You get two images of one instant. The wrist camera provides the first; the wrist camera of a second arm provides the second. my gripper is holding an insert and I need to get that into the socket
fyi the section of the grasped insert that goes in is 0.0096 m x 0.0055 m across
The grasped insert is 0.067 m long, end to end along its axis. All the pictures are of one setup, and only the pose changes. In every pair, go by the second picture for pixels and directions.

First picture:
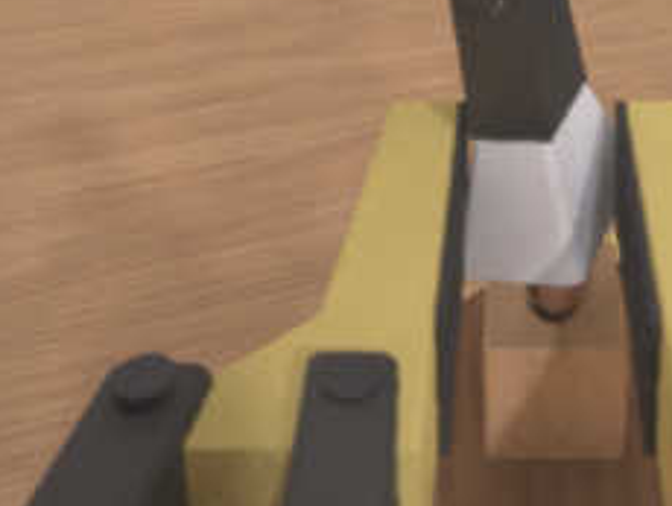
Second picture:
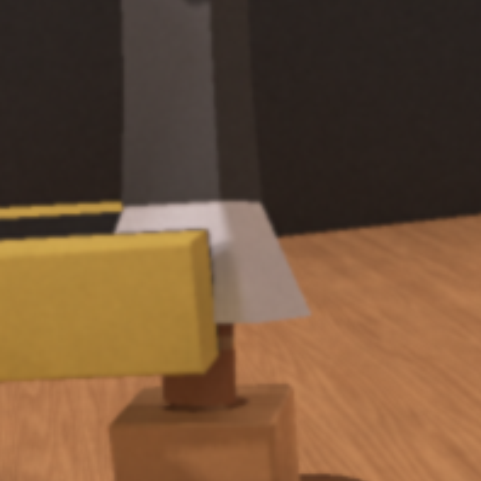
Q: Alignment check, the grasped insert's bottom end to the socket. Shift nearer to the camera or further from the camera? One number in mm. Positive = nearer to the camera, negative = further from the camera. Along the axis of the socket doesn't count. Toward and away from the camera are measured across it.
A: -1.4

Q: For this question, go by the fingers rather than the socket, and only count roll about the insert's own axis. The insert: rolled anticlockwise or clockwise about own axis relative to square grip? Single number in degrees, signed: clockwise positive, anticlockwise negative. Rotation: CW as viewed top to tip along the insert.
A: 20

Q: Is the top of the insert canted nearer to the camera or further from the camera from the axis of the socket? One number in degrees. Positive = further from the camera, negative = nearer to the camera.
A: 10

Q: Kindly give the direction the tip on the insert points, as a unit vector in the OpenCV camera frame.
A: [0.03, 0.99, 0.14]

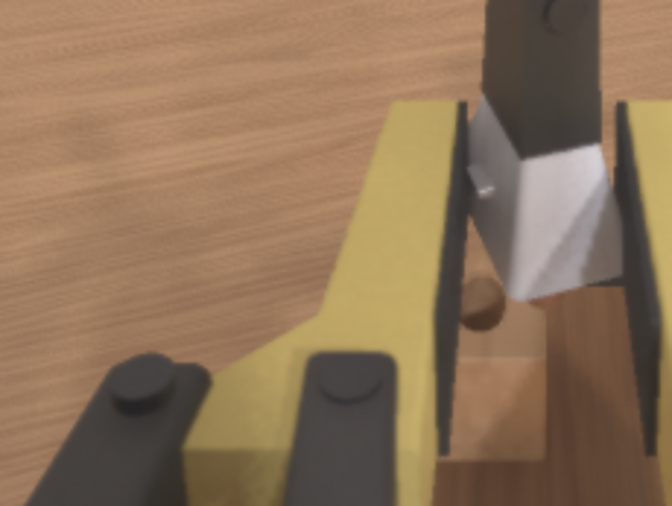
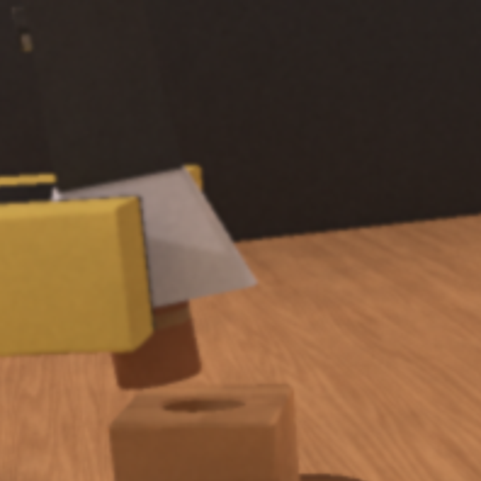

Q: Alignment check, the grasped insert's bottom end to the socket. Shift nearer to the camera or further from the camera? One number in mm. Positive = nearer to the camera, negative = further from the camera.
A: -5.5

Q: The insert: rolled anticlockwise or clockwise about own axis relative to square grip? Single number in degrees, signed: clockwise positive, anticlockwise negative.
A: -20

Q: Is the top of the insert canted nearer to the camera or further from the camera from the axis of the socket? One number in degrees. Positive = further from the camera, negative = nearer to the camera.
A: 1

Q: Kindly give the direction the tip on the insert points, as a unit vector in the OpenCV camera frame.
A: [0.18, 0.94, 0.29]

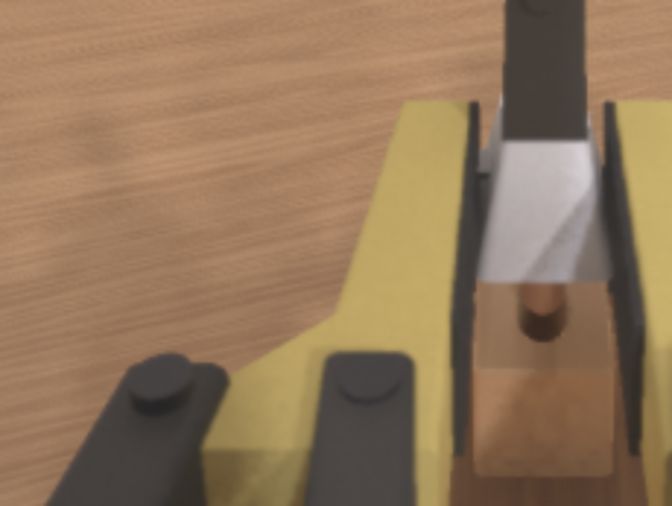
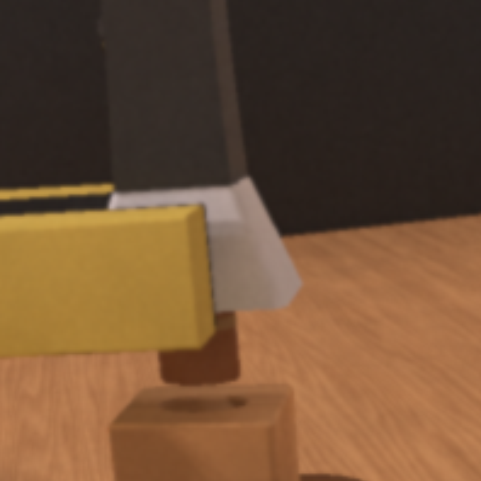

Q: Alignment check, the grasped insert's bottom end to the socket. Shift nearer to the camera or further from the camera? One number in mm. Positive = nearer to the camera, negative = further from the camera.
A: 0.0

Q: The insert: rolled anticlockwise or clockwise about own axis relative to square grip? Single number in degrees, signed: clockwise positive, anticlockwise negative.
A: 0

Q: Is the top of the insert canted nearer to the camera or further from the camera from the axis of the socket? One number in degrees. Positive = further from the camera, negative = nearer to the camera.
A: 0

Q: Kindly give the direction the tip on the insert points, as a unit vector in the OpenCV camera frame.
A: [0.08, 0.95, 0.30]
